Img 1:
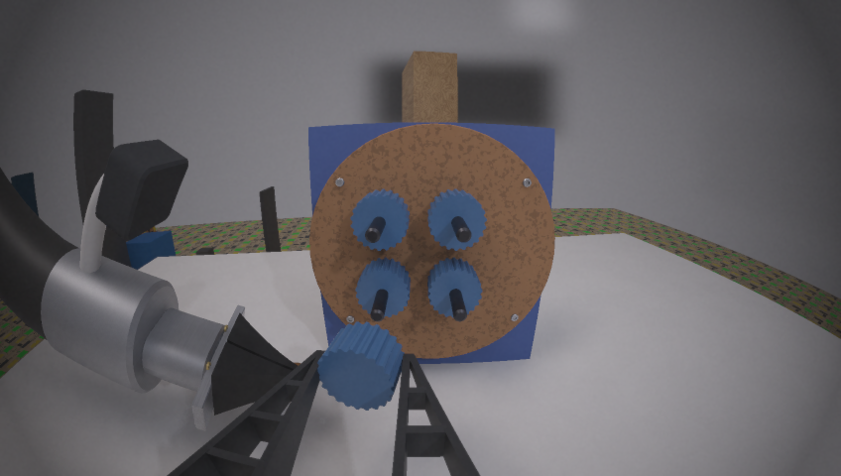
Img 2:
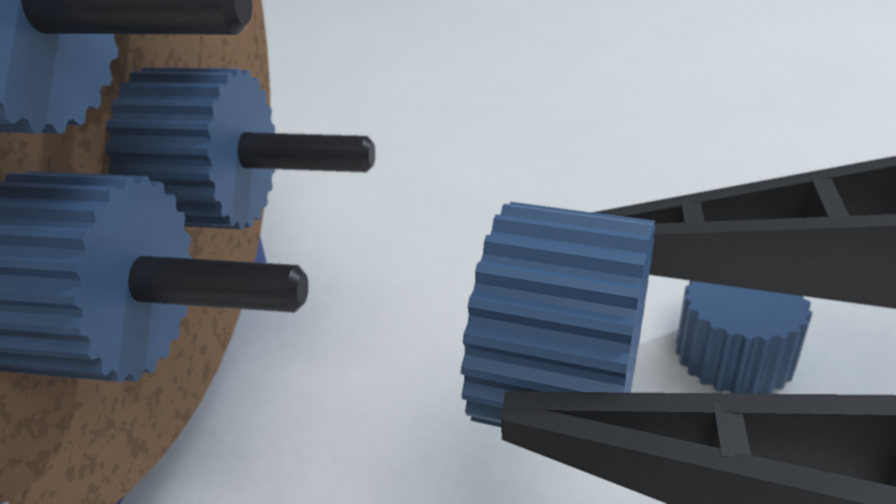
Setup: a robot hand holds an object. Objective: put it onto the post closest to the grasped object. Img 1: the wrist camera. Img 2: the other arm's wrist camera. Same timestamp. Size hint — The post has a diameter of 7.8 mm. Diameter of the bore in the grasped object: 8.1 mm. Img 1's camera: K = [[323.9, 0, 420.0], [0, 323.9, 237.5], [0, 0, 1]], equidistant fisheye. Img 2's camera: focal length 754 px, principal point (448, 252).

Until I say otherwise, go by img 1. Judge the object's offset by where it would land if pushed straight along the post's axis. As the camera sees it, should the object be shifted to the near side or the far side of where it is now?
the near side
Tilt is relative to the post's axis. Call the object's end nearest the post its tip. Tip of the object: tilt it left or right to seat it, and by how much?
Left by 8.9°
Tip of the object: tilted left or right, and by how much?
Right by 8.9°
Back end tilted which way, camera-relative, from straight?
Away from the camera.
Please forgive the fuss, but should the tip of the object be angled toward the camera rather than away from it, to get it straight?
No
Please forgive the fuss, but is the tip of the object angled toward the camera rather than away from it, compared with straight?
Yes
